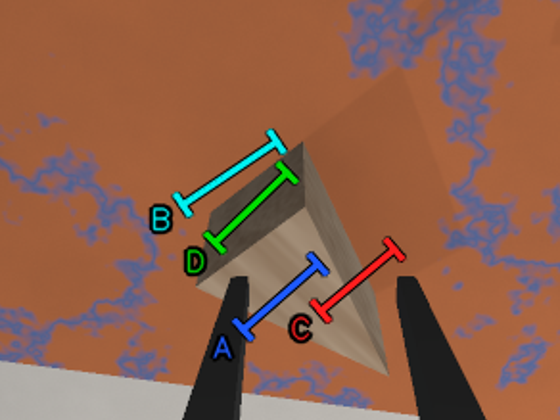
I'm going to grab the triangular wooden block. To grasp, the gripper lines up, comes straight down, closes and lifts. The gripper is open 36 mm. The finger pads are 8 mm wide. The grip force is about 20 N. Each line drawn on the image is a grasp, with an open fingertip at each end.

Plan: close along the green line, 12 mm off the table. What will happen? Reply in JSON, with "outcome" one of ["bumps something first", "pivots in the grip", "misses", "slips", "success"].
{"outcome": "bumps something first"}
